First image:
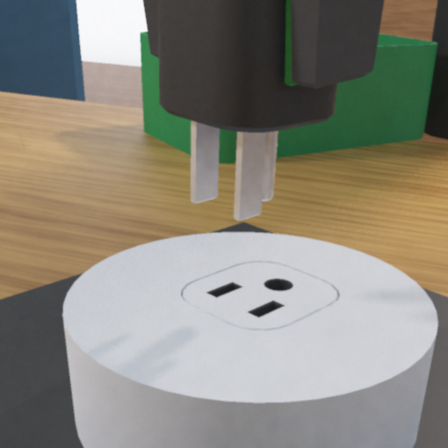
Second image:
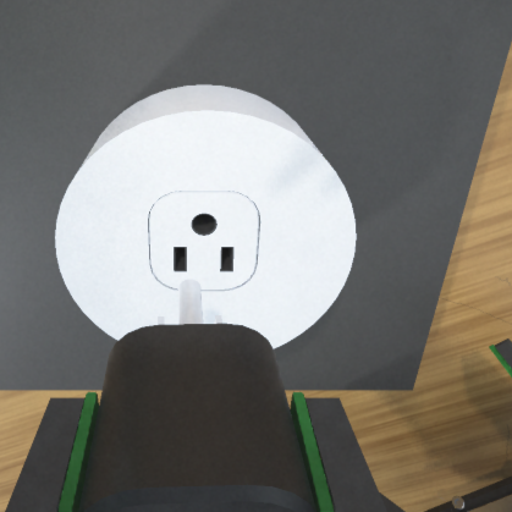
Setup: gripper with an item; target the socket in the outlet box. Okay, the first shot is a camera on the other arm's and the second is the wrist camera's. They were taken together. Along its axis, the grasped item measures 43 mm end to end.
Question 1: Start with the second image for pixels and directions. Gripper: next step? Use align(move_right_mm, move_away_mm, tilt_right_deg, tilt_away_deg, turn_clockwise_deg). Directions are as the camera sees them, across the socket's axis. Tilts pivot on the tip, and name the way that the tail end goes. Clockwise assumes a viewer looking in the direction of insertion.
align(3.8, -2.7, -1, 0, 0)
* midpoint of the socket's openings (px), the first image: (261, 292)
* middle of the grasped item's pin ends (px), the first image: (242, 203)
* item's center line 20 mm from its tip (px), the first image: (247, 104)
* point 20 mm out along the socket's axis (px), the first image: (264, 205)
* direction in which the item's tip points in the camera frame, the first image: [-0.06, 0.86, 0.50]
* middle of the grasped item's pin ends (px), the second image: (189, 307)
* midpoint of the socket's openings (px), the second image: (203, 243)
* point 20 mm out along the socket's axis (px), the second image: (206, 297)
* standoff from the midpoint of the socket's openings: 2.01 cm
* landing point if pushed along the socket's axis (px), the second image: (189, 252)
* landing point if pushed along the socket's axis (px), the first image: (240, 290)
